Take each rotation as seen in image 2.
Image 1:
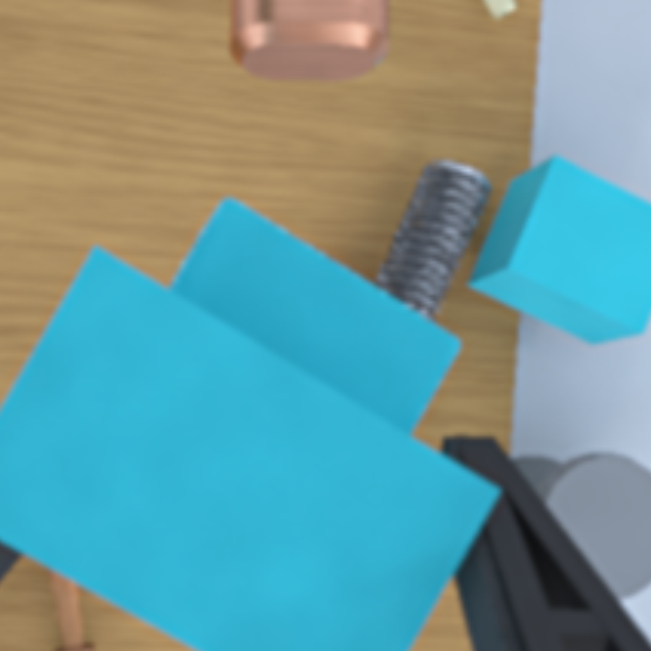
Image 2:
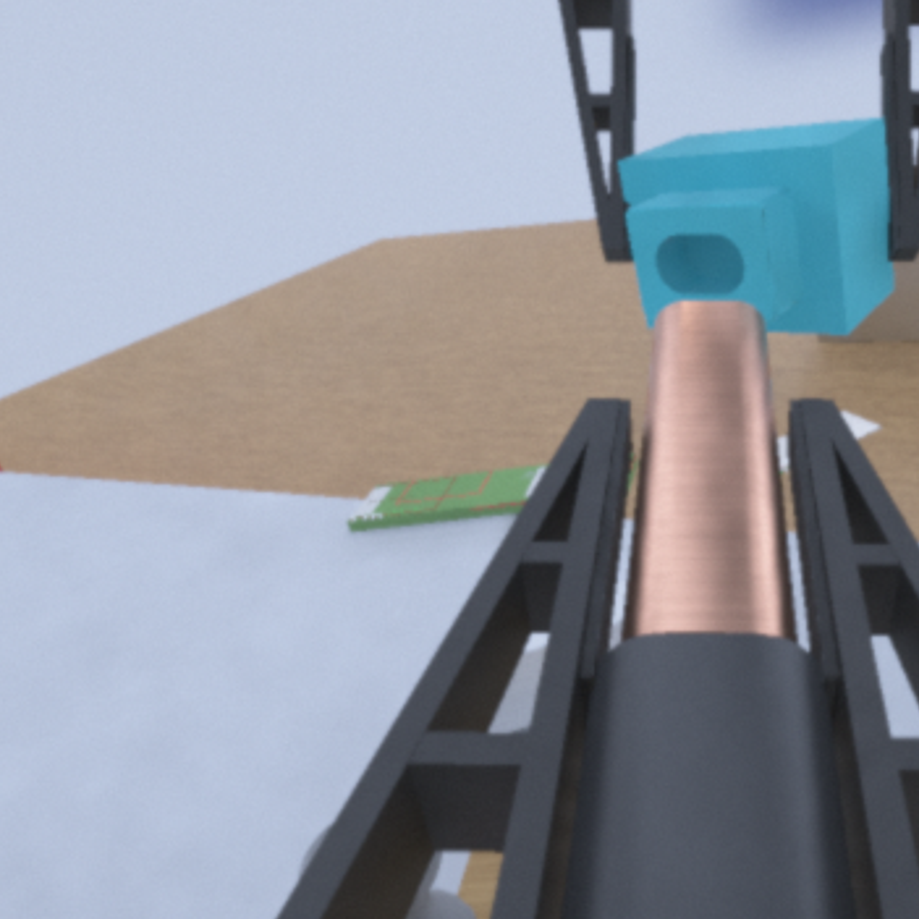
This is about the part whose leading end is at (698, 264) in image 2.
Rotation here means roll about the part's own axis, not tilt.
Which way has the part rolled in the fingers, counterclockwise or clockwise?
counterclockwise
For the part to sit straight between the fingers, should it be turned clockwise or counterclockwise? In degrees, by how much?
clockwise, 9°
